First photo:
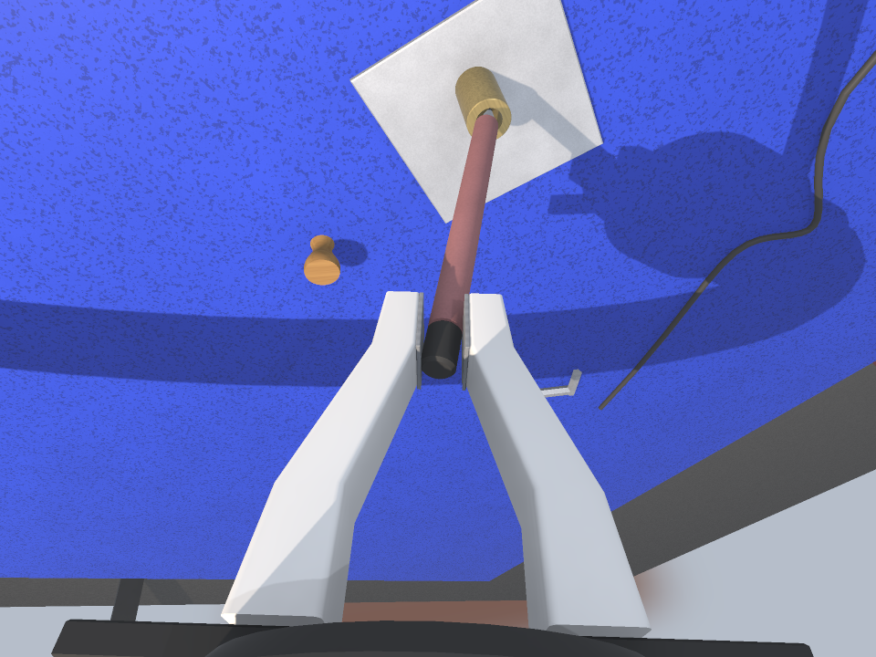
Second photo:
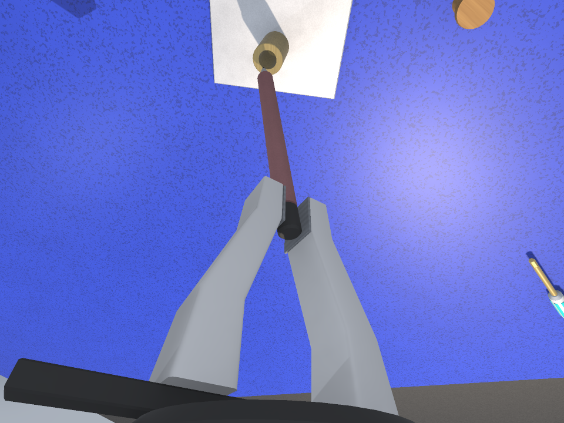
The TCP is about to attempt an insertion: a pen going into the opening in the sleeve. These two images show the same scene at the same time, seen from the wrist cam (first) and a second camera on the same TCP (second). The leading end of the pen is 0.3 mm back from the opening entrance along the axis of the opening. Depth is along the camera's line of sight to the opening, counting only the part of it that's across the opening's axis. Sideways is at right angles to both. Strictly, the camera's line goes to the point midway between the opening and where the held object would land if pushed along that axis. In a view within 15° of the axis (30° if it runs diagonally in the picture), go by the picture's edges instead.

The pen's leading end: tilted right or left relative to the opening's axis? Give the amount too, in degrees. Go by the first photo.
right, 15.9°

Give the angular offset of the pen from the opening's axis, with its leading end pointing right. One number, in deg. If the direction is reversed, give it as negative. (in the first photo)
+15.9

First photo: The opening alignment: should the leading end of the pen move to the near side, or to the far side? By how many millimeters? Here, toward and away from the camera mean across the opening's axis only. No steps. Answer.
far side, 6 mm

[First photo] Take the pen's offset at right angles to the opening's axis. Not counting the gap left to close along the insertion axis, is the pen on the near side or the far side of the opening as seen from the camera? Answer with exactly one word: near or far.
near

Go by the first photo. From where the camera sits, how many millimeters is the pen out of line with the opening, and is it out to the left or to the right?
2 mm, to the right

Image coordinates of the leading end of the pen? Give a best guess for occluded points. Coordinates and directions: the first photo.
(489, 108)

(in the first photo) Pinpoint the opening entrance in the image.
(489, 121)

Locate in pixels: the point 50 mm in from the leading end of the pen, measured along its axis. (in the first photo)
(477, 172)

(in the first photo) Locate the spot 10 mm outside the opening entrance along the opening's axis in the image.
(493, 132)

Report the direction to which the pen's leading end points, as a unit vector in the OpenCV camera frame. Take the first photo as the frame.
[0.16, -0.76, 0.63]

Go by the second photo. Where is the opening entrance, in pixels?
(267, 59)

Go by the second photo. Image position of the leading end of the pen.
(263, 67)

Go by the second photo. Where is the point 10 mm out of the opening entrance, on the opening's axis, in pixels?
(264, 64)

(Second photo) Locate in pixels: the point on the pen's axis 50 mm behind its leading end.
(269, 107)

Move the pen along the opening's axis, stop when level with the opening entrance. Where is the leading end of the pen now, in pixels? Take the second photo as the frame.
(263, 67)

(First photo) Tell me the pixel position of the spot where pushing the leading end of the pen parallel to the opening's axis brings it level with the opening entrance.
(489, 108)
